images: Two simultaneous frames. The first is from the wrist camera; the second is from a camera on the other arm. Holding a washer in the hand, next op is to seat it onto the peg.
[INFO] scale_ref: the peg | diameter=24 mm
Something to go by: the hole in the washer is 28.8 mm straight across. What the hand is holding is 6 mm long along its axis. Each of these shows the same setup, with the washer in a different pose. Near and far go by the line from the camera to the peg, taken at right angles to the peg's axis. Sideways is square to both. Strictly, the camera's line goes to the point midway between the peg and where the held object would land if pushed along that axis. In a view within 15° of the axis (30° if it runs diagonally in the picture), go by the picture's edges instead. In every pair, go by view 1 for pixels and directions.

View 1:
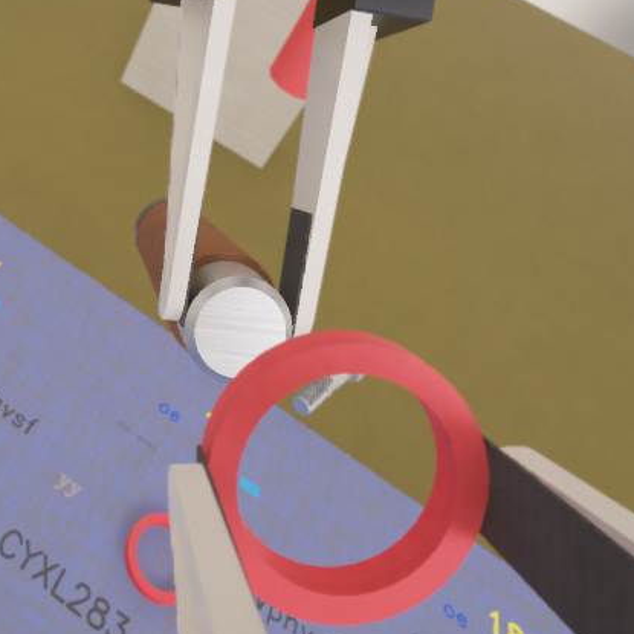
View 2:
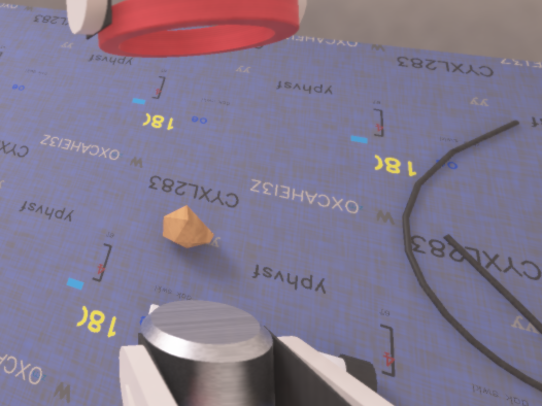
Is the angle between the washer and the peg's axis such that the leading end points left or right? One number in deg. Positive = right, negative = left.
0.0
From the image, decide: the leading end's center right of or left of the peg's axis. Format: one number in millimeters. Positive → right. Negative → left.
0.0

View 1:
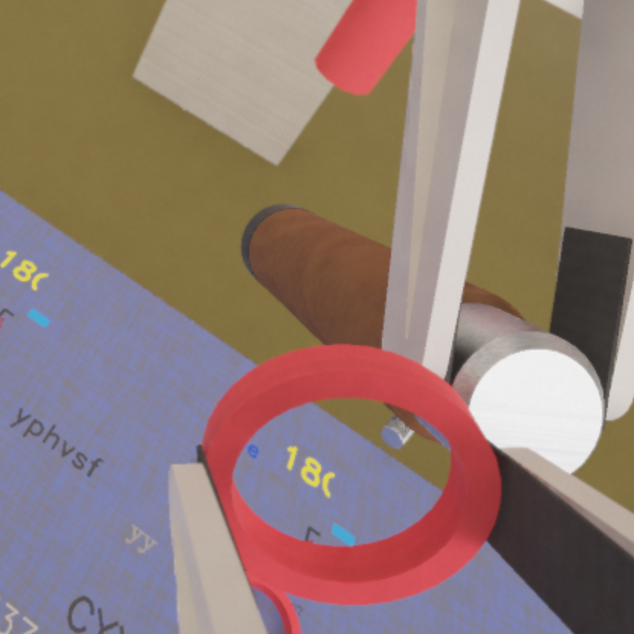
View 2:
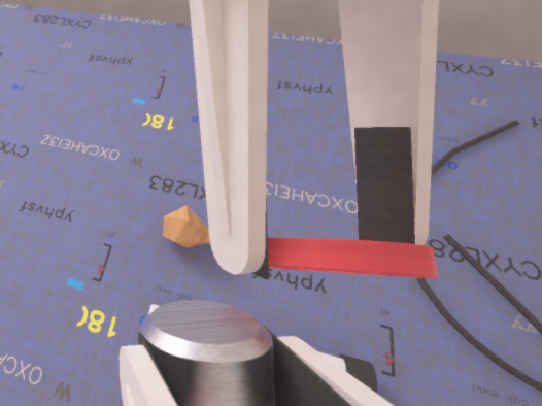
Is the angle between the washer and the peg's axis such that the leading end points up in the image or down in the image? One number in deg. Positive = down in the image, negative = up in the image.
-16.7
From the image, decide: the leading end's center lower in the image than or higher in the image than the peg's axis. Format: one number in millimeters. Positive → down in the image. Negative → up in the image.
23.2

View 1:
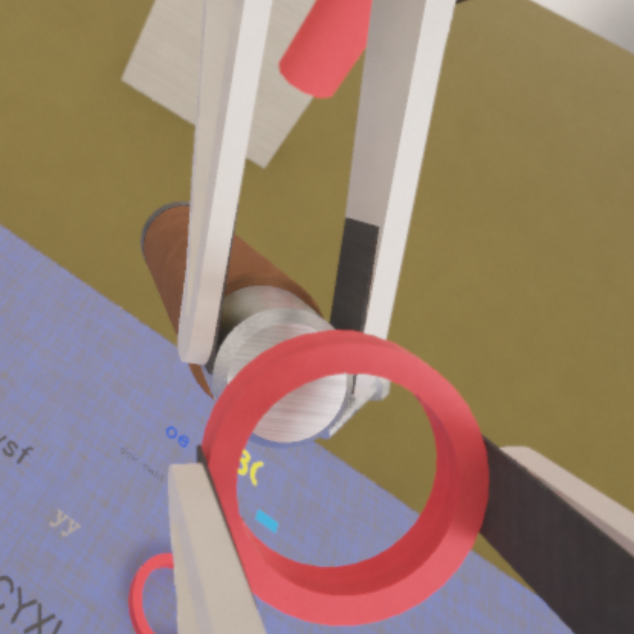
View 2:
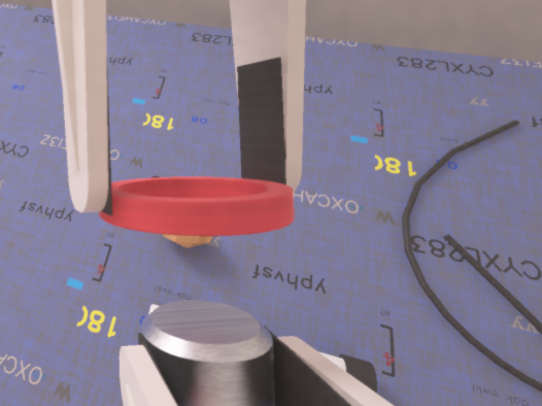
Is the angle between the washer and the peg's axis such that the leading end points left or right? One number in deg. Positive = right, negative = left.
0.0
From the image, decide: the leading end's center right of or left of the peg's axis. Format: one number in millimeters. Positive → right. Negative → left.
0.2

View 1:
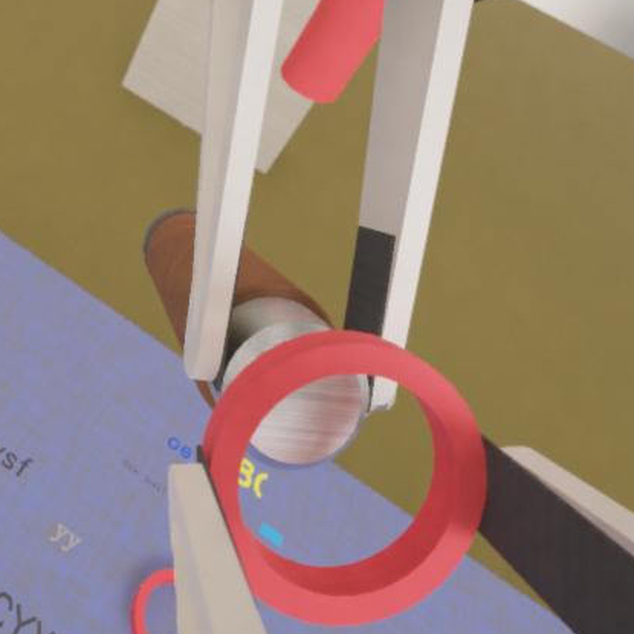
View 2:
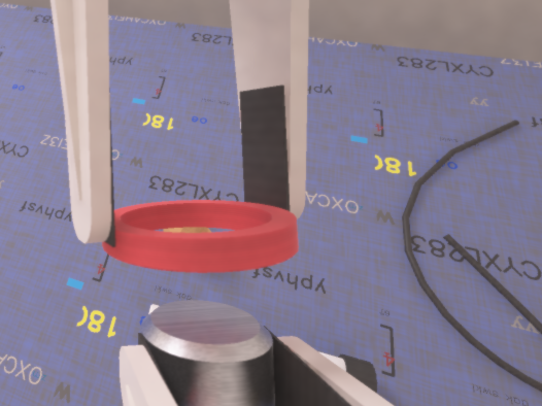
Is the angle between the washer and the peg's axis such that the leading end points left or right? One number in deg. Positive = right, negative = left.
-1.8
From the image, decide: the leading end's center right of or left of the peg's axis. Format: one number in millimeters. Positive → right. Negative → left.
-0.1

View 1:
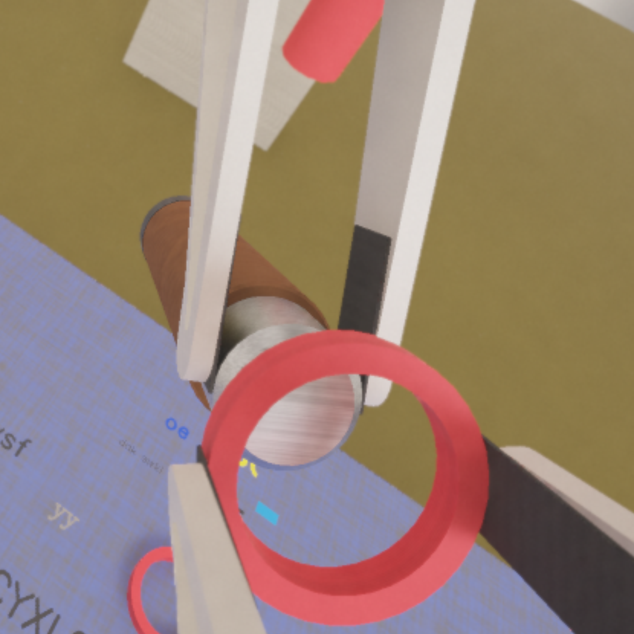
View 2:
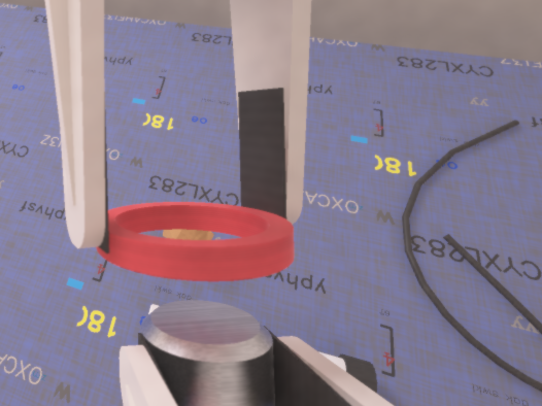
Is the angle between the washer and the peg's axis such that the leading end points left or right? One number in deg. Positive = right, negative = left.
-1.1
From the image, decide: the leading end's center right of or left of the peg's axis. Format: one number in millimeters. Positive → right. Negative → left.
0.2

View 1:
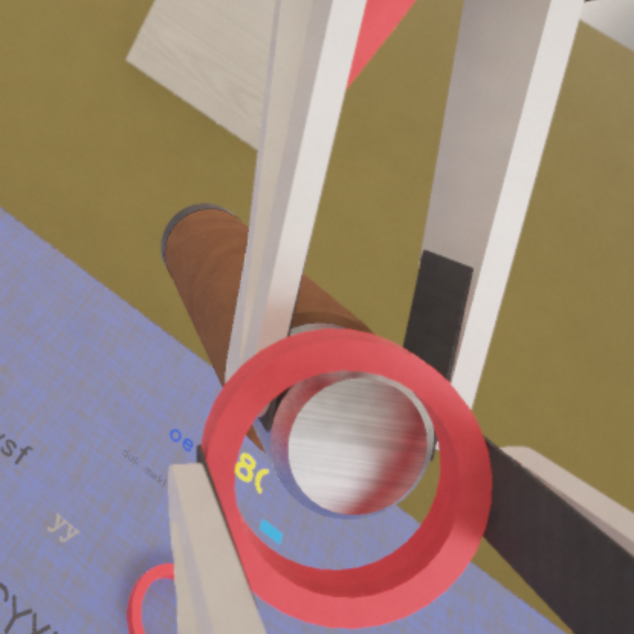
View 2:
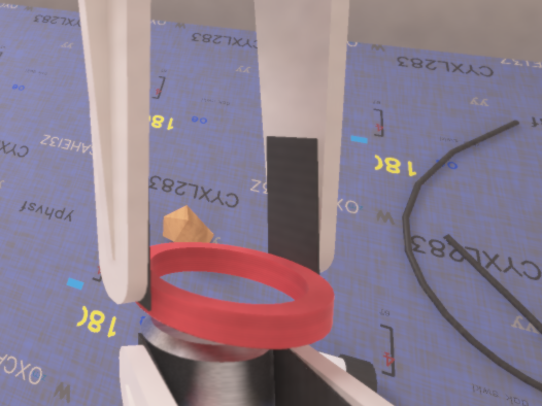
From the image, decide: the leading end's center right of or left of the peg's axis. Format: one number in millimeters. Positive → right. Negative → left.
-4.0
